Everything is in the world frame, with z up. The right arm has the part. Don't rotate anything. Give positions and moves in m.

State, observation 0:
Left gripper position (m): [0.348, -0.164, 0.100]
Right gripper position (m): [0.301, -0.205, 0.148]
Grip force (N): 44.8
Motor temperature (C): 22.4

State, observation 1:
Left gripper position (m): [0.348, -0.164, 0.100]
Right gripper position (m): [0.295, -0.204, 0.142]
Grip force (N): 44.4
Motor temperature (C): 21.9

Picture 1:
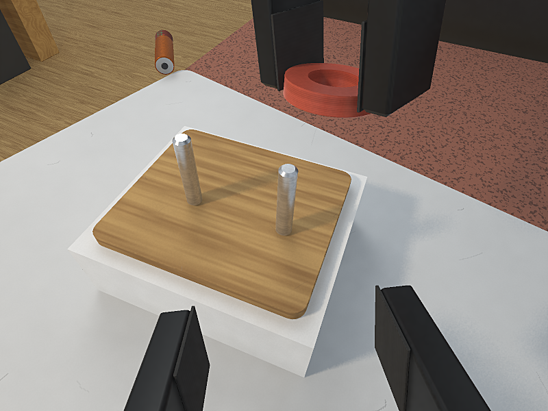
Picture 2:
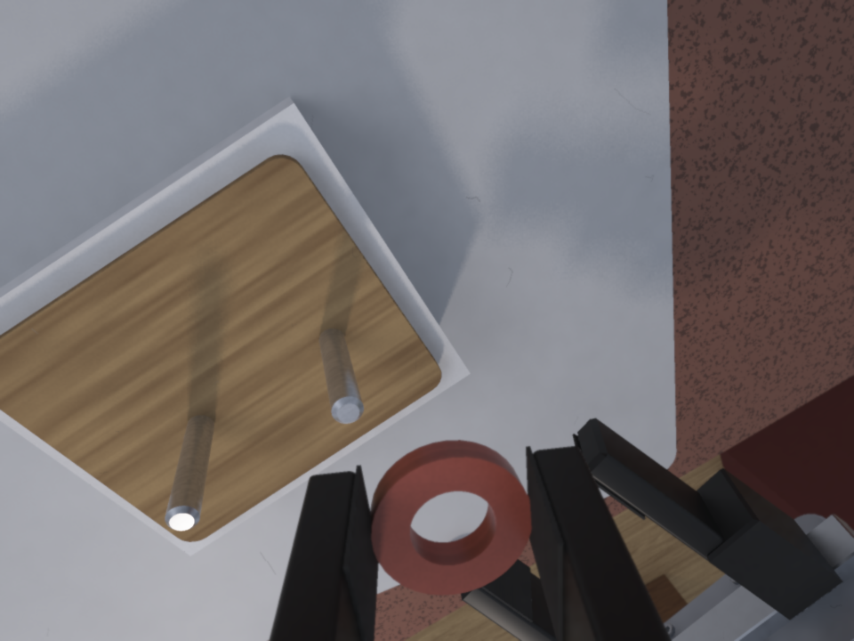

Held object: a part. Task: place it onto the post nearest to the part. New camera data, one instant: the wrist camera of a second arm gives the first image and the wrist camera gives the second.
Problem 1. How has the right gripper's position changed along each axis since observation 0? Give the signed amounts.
[-0.006, 0.001, -0.006]
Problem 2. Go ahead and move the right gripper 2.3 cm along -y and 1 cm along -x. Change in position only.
[-0.010, -0.023, 0.000]
